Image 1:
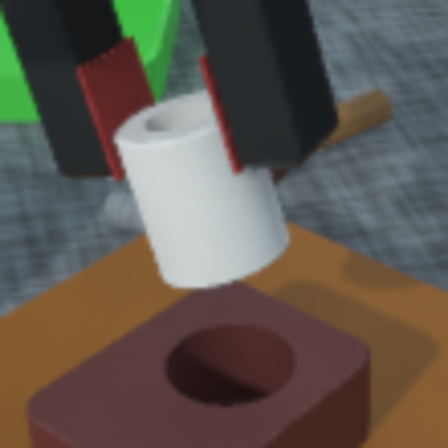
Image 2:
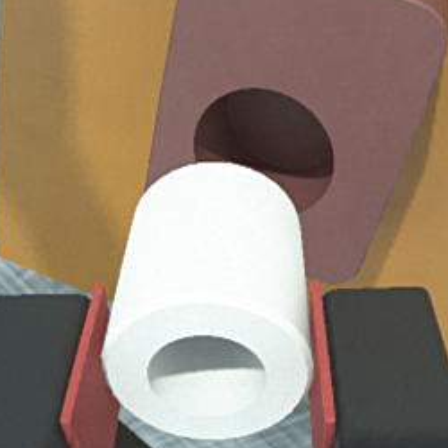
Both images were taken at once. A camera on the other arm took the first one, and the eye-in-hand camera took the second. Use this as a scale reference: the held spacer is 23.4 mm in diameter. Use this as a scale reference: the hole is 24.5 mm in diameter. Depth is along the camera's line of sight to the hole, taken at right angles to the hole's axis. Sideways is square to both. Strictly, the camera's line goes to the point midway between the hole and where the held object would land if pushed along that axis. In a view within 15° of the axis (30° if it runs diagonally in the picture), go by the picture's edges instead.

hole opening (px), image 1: (230, 363)
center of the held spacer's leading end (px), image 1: (224, 254)
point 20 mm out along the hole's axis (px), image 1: (225, 274)
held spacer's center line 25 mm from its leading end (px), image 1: (183, 124)
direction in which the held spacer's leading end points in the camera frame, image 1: [0.24, 0.88, 0.40]
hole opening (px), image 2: (262, 156)
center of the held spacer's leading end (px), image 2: (216, 236)
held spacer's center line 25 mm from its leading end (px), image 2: (207, 367)
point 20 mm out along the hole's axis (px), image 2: (224, 219)
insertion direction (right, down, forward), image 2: [0.28, -0.54, 0.79]
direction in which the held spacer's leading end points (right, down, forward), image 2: [0.00, -0.58, 0.82]
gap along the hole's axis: 24 mm
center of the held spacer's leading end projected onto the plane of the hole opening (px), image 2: (262, 157)
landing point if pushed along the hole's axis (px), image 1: (231, 362)
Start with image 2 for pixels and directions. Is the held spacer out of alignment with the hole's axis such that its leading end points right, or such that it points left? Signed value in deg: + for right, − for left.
-15
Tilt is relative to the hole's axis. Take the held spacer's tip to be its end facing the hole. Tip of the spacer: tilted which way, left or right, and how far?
15° to the left
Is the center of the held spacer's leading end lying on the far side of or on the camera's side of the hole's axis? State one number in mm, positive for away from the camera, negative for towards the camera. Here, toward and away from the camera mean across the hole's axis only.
0
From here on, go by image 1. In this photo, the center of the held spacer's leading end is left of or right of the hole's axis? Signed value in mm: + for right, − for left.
0
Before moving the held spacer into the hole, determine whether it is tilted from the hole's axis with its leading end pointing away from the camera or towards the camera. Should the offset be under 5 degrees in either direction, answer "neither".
towards
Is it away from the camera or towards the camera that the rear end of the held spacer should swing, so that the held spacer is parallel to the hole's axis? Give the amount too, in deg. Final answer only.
towards, 9 degrees
